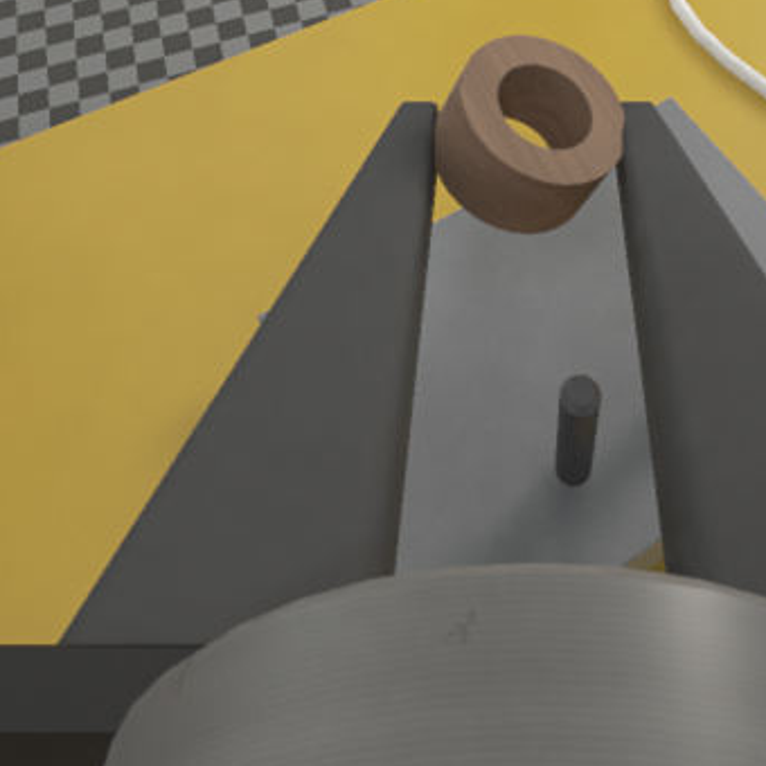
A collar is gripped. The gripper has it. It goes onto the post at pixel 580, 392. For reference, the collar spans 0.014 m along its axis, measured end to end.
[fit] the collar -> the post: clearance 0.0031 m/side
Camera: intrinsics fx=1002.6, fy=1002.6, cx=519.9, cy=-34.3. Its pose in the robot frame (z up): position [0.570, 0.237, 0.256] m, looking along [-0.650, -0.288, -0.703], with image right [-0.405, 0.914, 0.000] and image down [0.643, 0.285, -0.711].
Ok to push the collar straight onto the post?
Not yet. Tilt the collar's top 22 degrees to the left, pivoting on its leading end. Shift the collar 13.5 mm to the right and 5.3 mm nearer to the camera. Then guide it straight on.

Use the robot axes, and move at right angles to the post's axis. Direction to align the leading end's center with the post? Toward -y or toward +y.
+y

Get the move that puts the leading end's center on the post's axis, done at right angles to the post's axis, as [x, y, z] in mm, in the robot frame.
[0.3, 14.5, 0.0]

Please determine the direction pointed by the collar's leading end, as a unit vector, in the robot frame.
[0.16, -0.33, -0.93]

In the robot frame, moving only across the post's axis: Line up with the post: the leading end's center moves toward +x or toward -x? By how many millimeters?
+x, 0.3 mm

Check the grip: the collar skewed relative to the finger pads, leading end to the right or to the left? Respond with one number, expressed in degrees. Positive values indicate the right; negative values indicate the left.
-22

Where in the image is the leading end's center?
(510, 158)

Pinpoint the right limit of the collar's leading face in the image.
(587, 180)

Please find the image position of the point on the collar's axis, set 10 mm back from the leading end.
(535, 120)

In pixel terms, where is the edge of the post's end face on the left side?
(567, 391)

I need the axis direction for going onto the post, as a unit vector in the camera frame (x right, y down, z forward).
[0.00, 0.71, 0.70]

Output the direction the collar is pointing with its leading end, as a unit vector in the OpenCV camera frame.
[-0.37, 0.67, 0.65]

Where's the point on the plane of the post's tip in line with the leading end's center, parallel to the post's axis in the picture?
(512, 361)

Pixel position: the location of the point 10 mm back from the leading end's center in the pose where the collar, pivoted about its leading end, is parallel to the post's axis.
(509, 117)
